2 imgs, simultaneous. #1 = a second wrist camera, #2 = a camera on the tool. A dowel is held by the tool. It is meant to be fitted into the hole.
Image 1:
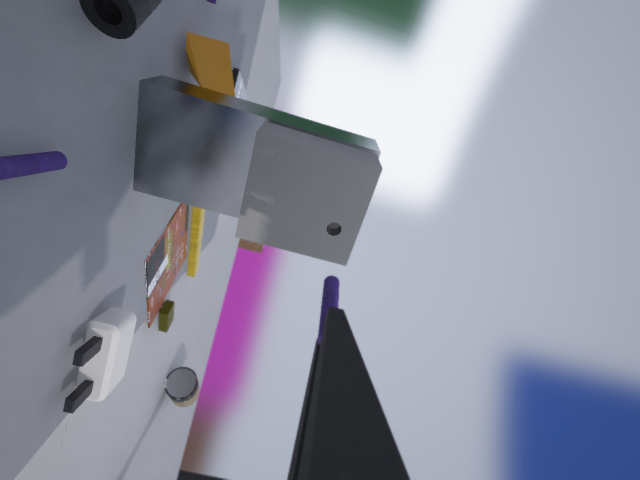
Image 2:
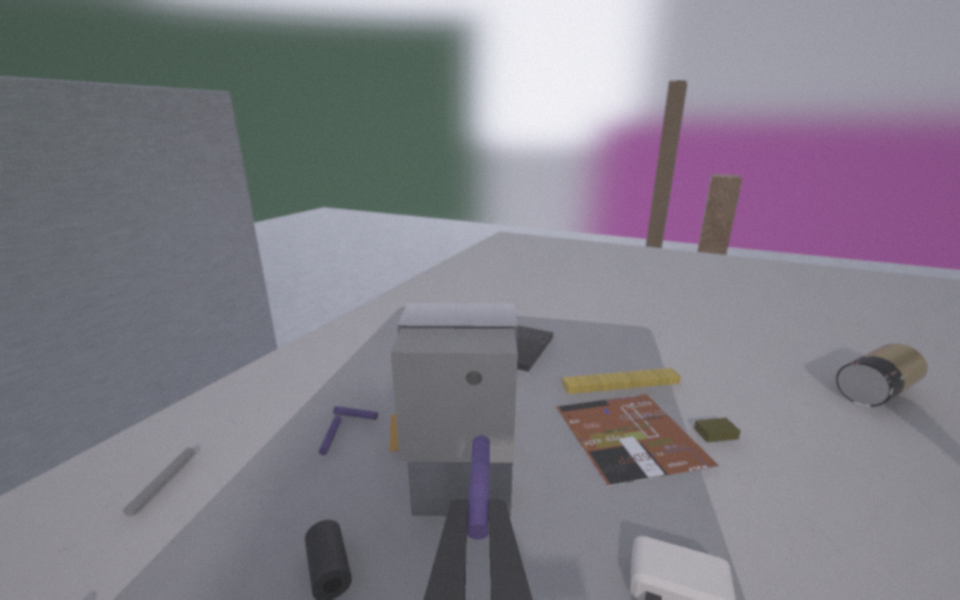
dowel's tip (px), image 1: (331, 282)
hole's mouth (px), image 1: (333, 229)
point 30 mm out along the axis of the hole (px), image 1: (334, 263)
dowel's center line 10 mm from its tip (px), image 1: (330, 297)
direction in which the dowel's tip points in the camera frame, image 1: [0.07, -0.43, 0.90]
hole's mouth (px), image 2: (474, 378)
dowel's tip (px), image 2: (481, 442)
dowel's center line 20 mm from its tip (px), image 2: (479, 493)
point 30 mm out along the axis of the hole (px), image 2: (471, 426)
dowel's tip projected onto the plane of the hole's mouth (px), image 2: (482, 378)
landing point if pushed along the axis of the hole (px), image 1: (331, 235)
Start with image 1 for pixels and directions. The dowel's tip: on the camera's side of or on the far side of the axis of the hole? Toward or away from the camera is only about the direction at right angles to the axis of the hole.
far side
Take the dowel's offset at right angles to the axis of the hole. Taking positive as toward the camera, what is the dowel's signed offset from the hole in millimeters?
-3.1 mm
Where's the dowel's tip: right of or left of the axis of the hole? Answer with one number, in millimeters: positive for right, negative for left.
-1.1
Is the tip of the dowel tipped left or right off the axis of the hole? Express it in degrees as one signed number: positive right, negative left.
+2.4
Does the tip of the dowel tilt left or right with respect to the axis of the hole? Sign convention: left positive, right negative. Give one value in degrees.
-2.4
